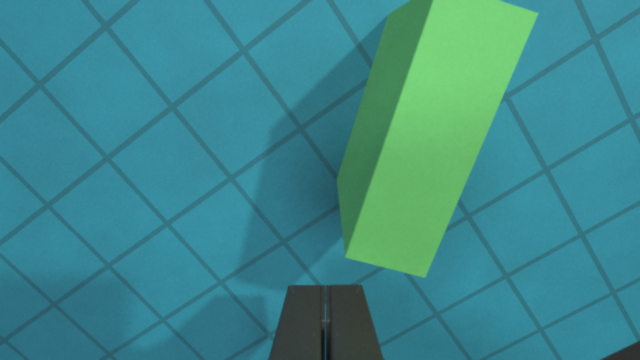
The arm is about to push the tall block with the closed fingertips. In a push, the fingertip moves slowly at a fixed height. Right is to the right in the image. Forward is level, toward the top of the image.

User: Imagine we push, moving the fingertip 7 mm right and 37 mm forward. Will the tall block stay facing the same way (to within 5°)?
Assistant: No

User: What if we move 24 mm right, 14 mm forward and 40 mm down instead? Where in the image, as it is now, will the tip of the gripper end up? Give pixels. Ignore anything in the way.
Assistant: (385, 221)

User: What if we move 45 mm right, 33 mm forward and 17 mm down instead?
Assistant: (464, 198)

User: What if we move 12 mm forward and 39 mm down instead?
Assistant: (325, 227)
